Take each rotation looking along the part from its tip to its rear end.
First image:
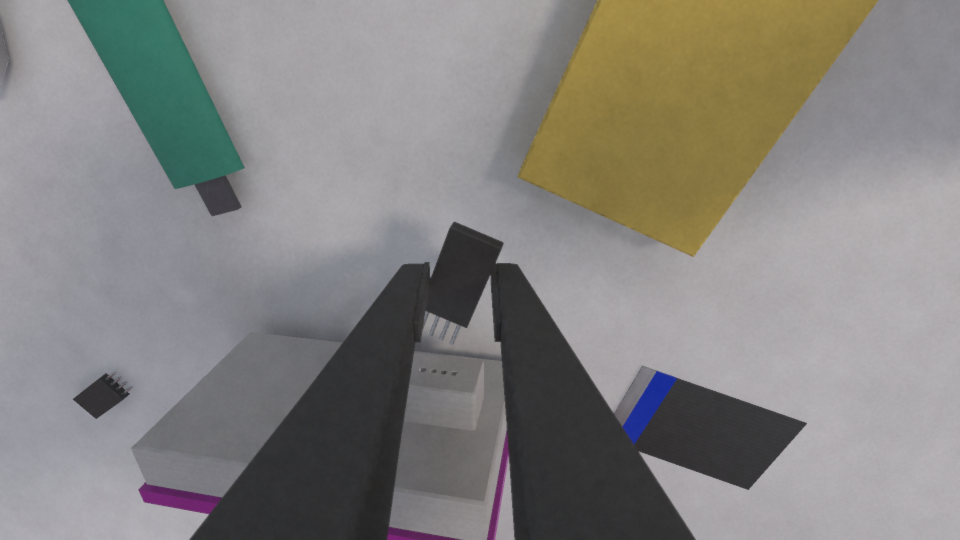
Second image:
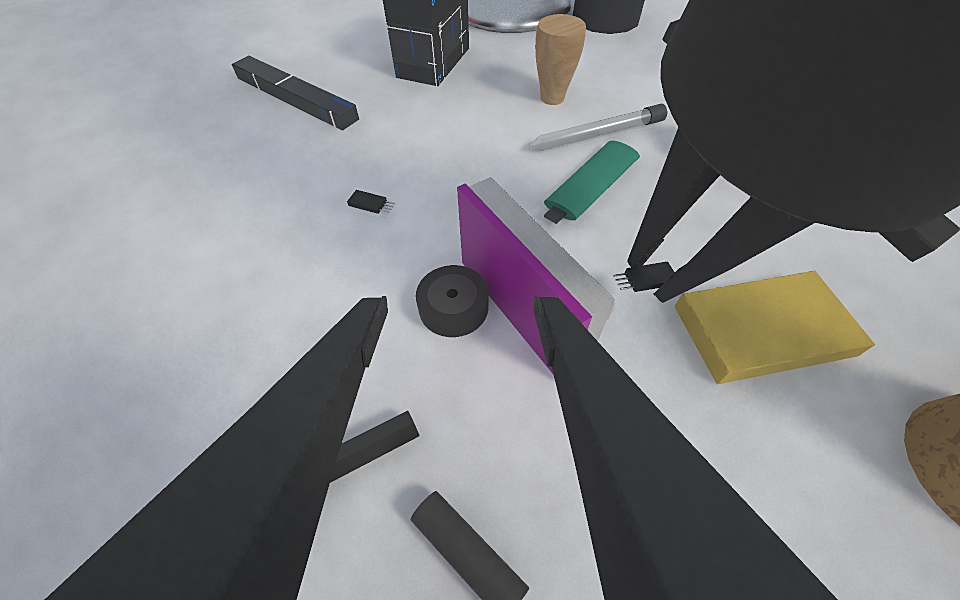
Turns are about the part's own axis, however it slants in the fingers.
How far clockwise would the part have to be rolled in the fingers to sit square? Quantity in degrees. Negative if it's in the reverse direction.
12
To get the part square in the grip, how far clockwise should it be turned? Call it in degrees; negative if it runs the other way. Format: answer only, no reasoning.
12
